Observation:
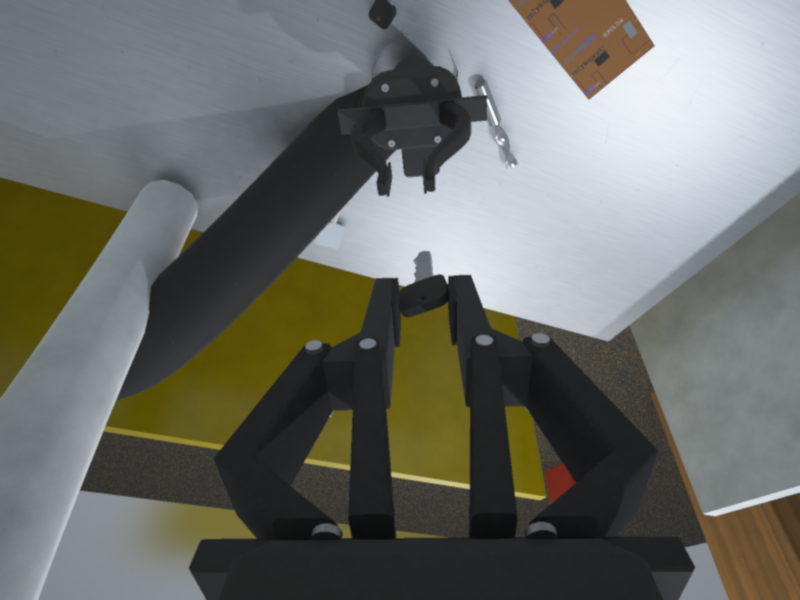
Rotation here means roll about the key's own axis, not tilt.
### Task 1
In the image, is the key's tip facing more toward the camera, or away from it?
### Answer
away
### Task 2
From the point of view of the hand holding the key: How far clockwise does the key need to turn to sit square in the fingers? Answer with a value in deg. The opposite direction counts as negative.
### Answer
19.8
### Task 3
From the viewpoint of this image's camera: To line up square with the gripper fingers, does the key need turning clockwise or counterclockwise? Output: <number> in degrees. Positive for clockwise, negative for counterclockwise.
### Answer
19.8
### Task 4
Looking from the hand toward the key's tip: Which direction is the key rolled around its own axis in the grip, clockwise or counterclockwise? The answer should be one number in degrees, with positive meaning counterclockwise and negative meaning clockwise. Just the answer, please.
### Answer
19.8
